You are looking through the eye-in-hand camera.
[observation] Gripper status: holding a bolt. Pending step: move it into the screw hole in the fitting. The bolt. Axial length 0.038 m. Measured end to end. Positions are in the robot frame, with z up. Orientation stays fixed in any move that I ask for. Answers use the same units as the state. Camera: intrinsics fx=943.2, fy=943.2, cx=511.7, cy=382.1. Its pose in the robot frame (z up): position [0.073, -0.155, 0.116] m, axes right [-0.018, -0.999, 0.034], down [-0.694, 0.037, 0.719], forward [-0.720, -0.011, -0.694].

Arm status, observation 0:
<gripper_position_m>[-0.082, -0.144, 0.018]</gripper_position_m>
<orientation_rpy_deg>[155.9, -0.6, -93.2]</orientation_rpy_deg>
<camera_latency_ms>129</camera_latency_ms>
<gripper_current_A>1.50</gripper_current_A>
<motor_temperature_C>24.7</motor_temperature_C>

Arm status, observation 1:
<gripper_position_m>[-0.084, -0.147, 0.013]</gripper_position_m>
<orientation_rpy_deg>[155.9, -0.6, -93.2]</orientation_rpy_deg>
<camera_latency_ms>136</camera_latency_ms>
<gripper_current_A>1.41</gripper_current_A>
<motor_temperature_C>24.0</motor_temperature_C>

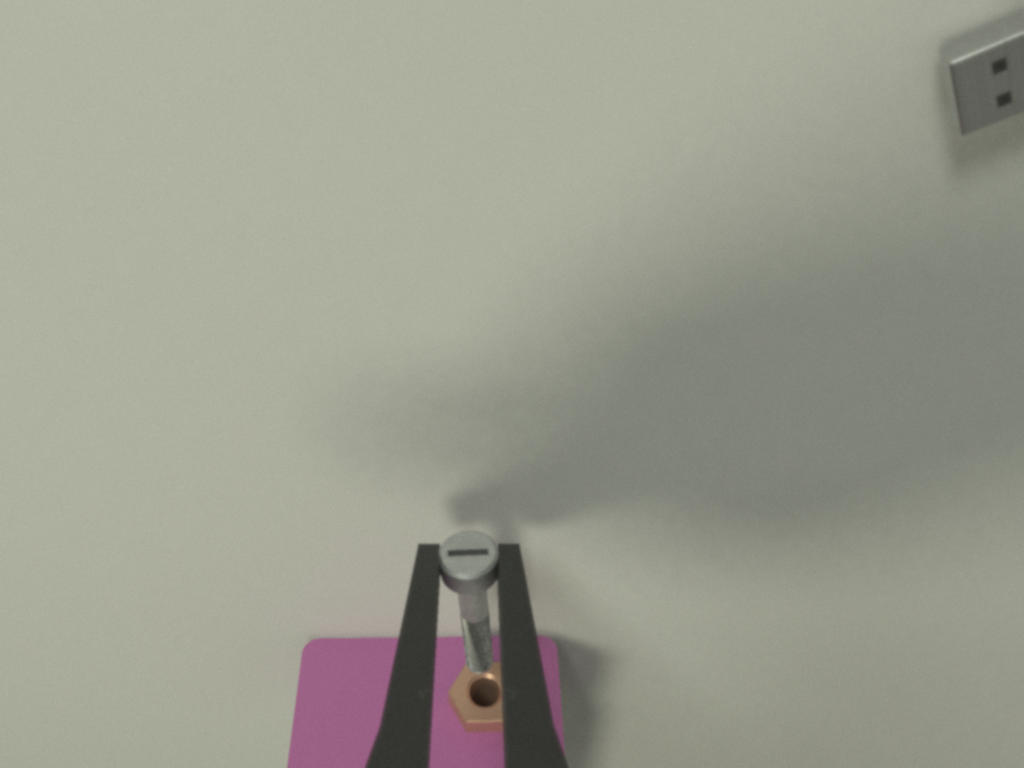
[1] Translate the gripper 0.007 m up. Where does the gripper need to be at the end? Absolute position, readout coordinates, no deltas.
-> [-0.084, -0.147, 0.020]
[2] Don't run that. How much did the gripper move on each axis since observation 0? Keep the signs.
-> [-0.002, -0.003, -0.005]
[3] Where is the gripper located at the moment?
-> [-0.084, -0.147, 0.013]
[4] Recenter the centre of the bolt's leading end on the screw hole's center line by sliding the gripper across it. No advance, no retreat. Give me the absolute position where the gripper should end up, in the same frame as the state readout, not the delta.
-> [-0.084, -0.148, 0.012]
